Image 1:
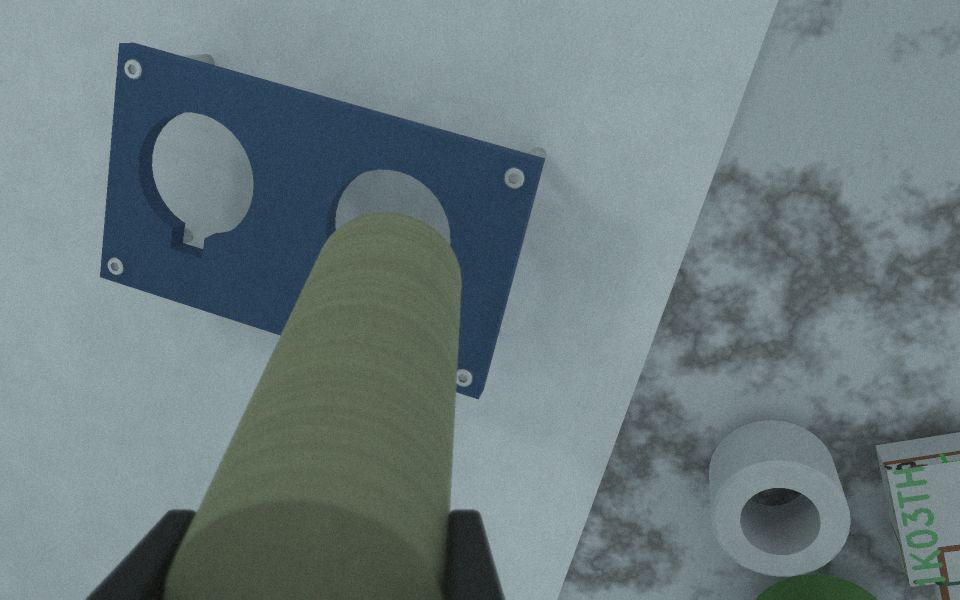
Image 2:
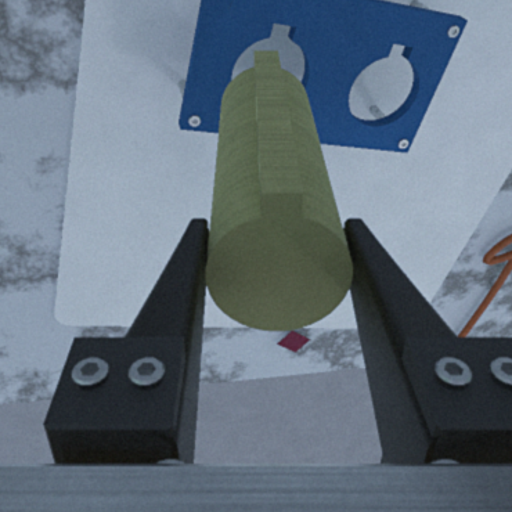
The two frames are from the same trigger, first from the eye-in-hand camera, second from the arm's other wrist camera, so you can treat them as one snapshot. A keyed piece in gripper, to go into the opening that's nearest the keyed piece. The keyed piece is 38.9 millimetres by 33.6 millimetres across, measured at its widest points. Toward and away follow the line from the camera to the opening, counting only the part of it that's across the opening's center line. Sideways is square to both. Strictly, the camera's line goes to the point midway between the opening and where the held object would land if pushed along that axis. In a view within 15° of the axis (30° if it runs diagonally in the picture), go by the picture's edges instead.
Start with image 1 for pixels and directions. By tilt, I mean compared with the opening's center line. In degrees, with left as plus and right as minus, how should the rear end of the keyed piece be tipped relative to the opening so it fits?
+12.7°
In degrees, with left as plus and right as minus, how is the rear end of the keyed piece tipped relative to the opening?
-12.7°
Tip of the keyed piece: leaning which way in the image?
Left
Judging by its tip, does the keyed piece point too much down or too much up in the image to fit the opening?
up
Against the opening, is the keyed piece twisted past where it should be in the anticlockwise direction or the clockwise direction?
anticlockwise
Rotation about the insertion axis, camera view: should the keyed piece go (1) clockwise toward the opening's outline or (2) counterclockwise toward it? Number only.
1
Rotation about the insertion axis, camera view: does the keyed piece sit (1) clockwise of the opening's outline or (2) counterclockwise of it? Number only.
2
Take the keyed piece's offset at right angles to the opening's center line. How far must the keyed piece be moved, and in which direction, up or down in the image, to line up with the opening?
3 mm up
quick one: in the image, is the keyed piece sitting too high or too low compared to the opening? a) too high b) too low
b
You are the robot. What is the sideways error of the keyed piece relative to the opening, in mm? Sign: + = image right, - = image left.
+11 mm
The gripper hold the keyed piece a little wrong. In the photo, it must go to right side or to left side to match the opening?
Left side
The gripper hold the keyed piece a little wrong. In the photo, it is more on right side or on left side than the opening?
Right side
